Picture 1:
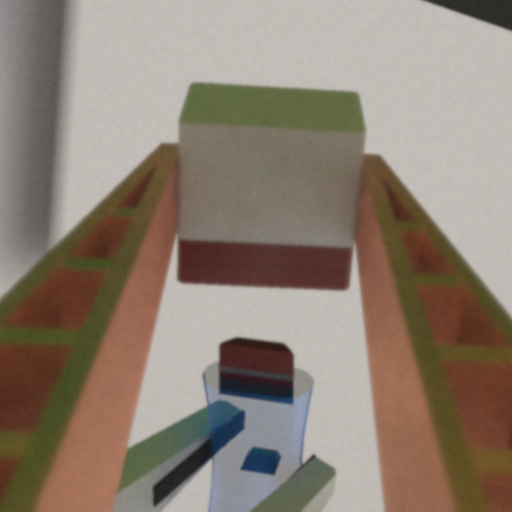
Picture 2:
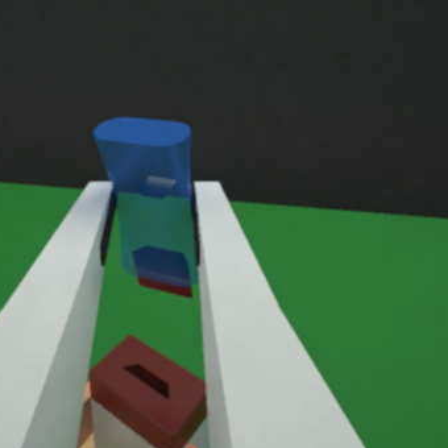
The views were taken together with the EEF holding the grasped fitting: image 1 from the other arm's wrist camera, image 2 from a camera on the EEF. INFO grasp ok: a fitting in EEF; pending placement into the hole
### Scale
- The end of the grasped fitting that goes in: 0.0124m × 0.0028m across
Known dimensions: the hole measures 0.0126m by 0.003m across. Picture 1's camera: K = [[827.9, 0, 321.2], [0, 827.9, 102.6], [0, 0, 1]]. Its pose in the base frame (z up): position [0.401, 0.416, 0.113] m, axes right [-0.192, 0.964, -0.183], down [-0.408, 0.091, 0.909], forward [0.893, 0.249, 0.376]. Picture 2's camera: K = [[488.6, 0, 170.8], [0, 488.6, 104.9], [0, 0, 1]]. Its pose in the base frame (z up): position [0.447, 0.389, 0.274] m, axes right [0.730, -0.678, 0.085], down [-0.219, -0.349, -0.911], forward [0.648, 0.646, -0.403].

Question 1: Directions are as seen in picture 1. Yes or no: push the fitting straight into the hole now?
No. Tilt the fitting's tail end 2° left and 8° farther from the camera, pivoting on its tip. Turn it 13° clockwise, as seen from its tail end. Move the fitting 6 mm closer to the camera. Then slide it straight in.

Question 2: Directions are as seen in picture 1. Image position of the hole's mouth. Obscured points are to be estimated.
(265, 260)

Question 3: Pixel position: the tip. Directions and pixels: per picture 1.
(258, 343)

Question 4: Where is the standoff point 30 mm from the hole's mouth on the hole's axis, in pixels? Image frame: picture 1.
(255, 422)

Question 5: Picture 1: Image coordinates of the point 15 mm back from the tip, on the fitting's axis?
(257, 426)

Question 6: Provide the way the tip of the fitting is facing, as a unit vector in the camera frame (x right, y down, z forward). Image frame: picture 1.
[0.03, -0.97, -0.25]

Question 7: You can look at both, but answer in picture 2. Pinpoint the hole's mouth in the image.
(148, 378)

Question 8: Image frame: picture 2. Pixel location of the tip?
(167, 287)

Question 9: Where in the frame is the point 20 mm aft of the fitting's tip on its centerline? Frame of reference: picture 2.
(154, 209)

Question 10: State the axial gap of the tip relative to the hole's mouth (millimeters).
20

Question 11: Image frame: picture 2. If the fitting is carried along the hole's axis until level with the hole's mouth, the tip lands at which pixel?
(167, 359)

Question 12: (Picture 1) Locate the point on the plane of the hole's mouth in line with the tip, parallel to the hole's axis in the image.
(264, 237)
